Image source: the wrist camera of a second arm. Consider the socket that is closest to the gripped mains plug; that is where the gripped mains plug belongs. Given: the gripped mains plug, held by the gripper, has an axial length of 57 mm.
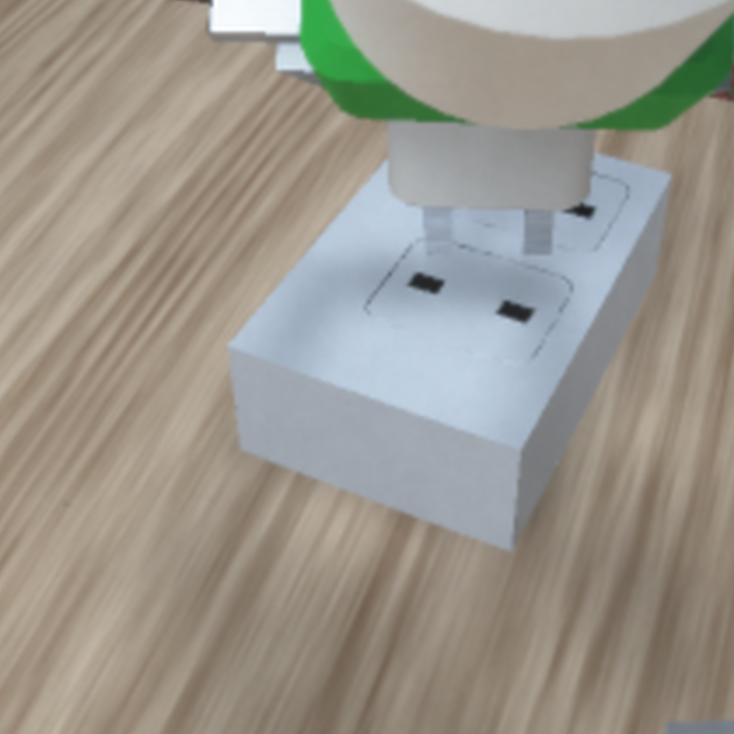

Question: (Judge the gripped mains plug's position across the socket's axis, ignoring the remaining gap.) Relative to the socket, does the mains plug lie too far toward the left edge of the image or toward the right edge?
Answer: It lies too far toward the right edge.
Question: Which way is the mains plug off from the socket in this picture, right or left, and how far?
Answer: Right, 3 mm
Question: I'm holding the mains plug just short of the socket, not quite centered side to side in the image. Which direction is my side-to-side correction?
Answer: Leftward.
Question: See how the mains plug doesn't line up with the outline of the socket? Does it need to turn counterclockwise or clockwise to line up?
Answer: clockwise
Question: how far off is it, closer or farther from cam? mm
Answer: farther, 5 mm
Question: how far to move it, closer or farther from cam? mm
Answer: closer, 5 mm
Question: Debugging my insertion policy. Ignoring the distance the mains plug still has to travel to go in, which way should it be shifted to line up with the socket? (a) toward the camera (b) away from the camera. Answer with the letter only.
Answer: a
